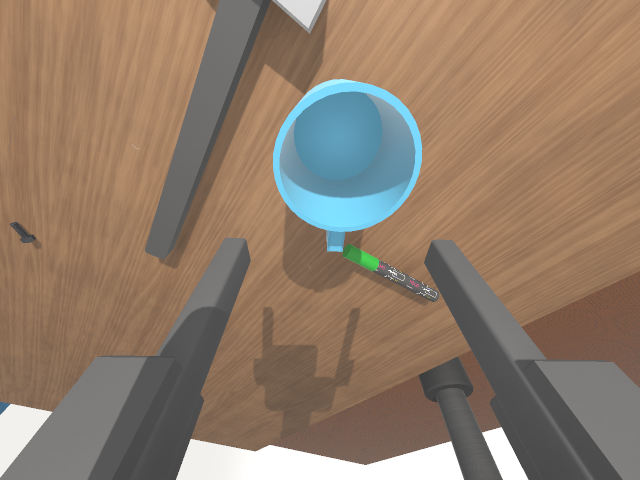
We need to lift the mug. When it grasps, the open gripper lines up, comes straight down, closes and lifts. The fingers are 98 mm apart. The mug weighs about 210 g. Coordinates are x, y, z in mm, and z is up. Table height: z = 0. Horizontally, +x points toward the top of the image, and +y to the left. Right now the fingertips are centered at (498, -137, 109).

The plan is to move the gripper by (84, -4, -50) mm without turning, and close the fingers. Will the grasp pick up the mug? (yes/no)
no

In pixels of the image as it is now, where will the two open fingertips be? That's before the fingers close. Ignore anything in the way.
(252, 60) and (442, 62)

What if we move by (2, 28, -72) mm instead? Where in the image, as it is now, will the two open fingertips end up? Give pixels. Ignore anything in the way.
(236, 192) and (359, 193)

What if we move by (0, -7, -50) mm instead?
(275, 206) and (409, 207)
